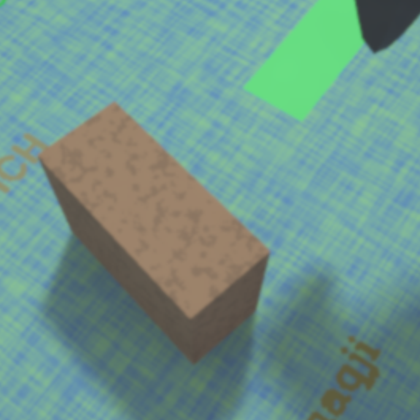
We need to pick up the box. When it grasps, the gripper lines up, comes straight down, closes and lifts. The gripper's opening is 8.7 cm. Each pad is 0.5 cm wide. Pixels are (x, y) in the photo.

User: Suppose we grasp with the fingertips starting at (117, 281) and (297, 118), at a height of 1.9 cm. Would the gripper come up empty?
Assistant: No.
